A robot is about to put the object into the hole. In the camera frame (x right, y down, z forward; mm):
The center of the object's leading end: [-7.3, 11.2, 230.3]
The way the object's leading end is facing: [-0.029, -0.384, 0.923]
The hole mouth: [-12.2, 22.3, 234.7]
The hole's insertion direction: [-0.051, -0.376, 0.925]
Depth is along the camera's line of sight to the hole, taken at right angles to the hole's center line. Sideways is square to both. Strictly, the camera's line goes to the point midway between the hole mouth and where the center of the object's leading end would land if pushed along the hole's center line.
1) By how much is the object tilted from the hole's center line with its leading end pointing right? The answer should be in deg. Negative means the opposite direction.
+1
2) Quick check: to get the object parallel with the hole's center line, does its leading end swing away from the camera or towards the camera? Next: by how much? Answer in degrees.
0°
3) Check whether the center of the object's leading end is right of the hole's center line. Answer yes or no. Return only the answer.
Yes
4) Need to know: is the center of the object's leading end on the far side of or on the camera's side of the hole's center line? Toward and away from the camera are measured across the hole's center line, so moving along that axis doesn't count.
Camera's side
